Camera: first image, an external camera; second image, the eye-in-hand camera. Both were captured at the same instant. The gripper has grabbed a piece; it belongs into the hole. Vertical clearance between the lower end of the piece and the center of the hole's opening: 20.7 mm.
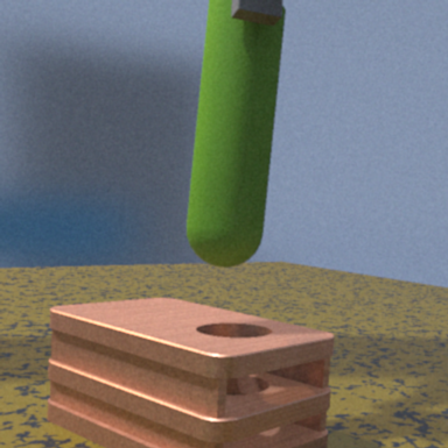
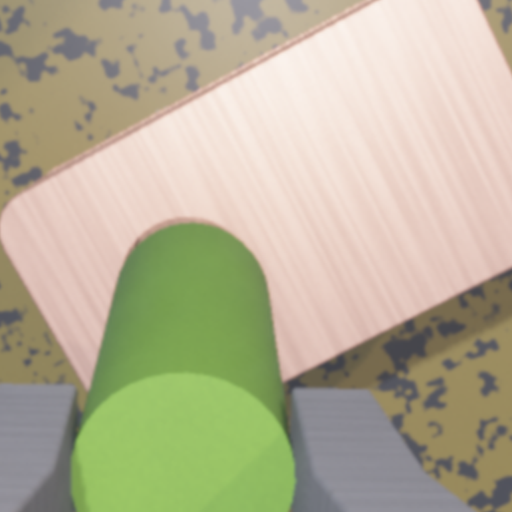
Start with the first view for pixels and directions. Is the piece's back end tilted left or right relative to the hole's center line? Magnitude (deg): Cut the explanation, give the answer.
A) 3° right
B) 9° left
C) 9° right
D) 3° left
A
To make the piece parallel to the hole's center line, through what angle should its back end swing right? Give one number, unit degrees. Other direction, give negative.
-3
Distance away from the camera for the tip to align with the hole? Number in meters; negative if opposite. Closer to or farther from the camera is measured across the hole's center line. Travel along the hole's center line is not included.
-0.0011
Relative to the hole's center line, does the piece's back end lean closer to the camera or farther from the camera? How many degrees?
4° farther
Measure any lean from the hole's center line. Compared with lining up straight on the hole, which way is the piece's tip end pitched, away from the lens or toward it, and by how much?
Toward the lens, 4°
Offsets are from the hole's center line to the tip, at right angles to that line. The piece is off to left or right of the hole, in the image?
Left
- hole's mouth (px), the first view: (234, 330)
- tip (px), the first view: (221, 266)
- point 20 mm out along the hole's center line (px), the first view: (237, 270)
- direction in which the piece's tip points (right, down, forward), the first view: [-0.10, 0.99, 0.01]
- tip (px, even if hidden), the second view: (193, 280)
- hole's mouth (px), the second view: (188, 284)
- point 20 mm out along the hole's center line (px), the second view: (179, 307)
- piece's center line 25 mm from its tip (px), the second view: (190, 322)
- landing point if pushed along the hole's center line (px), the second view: (201, 258)
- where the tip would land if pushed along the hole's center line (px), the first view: (218, 328)
